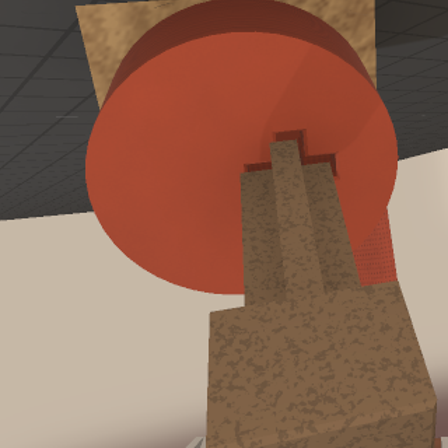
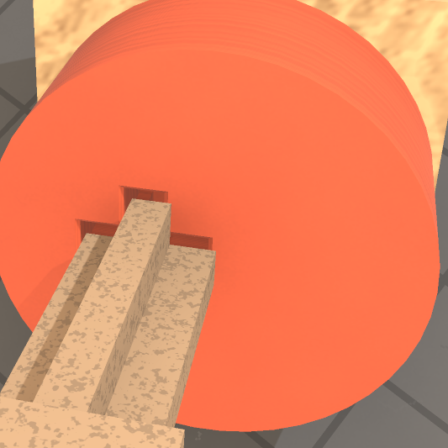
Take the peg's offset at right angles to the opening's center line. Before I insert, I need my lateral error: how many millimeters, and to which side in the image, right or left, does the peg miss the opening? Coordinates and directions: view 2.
2.3 mm, right
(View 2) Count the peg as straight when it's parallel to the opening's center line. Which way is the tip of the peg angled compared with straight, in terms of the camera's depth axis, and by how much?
Away from the camera, 3.2°
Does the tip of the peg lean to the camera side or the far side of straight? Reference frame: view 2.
It leans to the far side, by 3.2°.
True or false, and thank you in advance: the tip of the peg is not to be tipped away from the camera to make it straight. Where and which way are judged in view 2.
True
